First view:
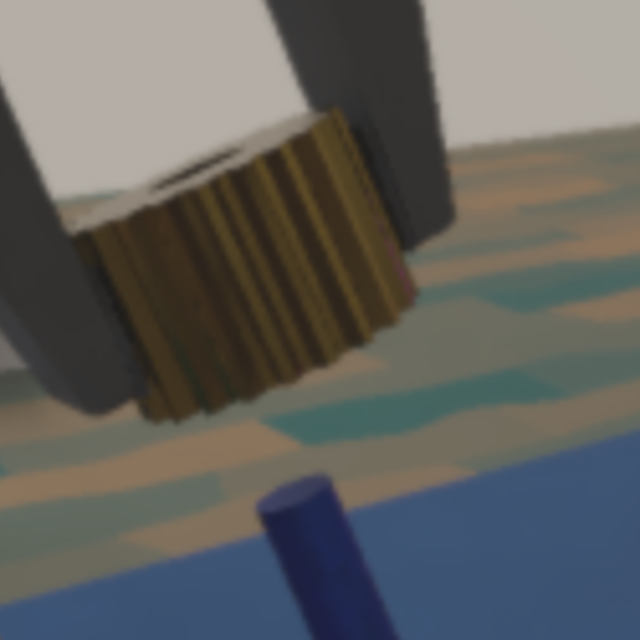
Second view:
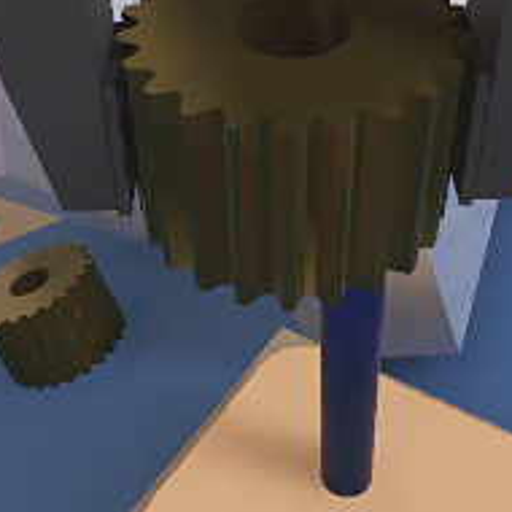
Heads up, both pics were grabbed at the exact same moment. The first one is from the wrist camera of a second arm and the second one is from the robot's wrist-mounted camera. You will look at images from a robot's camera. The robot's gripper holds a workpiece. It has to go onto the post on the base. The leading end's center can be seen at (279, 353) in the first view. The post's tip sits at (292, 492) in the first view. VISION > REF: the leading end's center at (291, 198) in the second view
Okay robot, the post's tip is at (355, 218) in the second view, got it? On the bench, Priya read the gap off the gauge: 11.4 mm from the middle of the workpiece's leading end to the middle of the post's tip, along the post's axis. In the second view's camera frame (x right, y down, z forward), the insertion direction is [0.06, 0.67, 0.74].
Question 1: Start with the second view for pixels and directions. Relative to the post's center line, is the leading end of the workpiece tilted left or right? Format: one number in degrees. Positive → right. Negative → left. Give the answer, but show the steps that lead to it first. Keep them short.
Leading end at (291, 198)
20 mm back along its center line: (292, 32)
If it were straight, that would be at (286, 32)
The difference has a component of 5.9 px right
At about 11.1 px/mm, that's 5.9 / 11.1 = 0.5 mm
Its tail end leans asin(0.5 / 20) = 1° that way, so its leading end points left
Final answer: -1

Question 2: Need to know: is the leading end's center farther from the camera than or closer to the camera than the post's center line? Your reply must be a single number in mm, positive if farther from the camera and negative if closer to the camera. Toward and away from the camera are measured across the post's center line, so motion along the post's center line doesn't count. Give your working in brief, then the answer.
The second view: leading end at (291, 198), post at (355, 218)
The first view: leading end at (279, 353), post at (292, 492)
Let g be the gap along the axis, d the offset away from the second view's camera, and s the offset to the right in the second view
s ≈ -7.0 mm
In the second view it looks 1.9 mm out along the axis: 0.73 g + 0.68 d + 0.03 s = 1.9
In the first view it looks 13.8 mm out along the axis: 0.96 g - 0.27 d - 0.07 s = 13.8
Solving: g = 11.3 mm, d = -9.0 mm
Final answer: -9.0

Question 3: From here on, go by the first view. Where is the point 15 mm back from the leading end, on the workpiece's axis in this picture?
(219, 223)

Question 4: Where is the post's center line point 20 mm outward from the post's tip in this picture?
(213, 310)

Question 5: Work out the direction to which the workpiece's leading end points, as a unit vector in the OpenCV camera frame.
[0.41, 0.89, 0.20]

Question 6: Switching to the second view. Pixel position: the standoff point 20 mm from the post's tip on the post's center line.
(359, 77)

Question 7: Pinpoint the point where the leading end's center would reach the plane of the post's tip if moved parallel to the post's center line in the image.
(293, 273)

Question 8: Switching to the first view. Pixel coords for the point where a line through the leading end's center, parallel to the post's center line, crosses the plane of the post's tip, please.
(320, 450)
